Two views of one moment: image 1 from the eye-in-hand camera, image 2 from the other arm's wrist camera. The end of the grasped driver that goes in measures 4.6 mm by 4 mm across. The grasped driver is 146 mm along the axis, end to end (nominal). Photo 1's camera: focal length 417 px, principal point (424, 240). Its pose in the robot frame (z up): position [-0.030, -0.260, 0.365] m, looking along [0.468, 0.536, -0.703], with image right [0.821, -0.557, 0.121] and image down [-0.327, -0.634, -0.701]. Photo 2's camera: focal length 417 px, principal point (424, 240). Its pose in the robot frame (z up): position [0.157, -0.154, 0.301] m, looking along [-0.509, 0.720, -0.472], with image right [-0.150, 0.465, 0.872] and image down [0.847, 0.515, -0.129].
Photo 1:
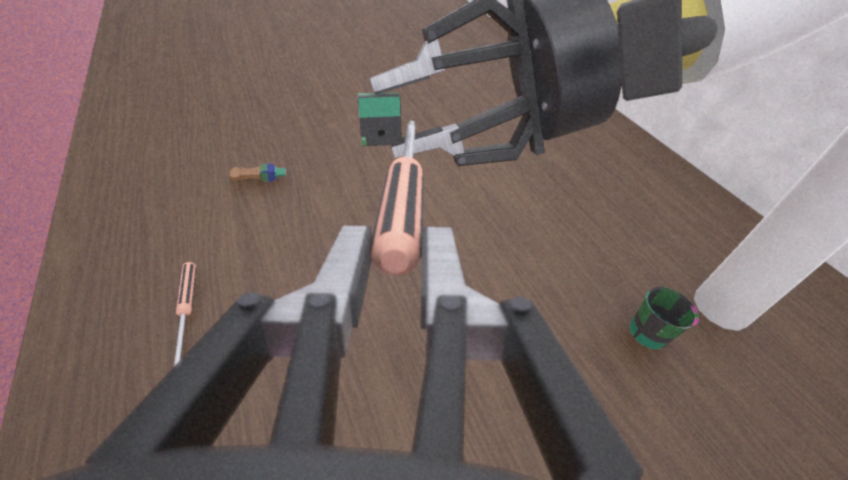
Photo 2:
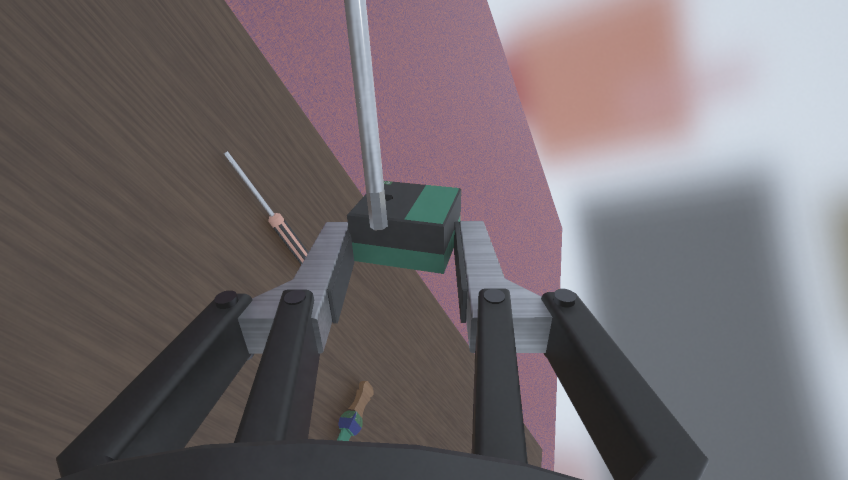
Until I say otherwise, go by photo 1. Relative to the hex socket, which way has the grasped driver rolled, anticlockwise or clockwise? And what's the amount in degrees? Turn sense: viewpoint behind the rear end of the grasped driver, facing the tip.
Can't tell exactly from this view: somewhere between 3° clockwise and 25° anticlockwise. I'd look again from closer, or from another side.

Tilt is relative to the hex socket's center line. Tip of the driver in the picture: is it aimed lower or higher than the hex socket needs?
higher

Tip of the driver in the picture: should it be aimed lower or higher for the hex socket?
lower

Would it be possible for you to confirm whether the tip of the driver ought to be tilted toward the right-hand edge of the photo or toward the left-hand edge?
It ought to be tilted toward the left-hand edge.

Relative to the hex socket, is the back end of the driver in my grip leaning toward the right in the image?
No

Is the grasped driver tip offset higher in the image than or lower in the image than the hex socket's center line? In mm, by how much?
Higher, 4.9 mm

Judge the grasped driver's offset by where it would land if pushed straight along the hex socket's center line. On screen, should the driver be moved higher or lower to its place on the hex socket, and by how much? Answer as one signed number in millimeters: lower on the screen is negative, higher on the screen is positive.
-4.9 mm
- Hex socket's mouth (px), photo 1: (381, 133)
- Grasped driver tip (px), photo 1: (411, 124)
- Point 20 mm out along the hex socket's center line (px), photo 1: (383, 140)
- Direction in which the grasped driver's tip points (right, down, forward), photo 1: [0.01, -0.51, 0.86]
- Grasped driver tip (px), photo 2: (379, 227)
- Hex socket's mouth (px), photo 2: (385, 197)
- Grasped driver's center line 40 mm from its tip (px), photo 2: (361, 60)
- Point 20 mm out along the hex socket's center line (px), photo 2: (380, 131)
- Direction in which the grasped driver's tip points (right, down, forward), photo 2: [0.06, 0.92, 0.39]
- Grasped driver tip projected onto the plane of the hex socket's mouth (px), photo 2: (379, 229)
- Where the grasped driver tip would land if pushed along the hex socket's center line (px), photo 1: (411, 123)

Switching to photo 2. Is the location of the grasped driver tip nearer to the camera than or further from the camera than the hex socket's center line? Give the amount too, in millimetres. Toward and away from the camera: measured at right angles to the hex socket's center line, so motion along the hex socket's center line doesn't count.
Nearer, 18.3 mm

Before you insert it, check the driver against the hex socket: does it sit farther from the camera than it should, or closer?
Closer
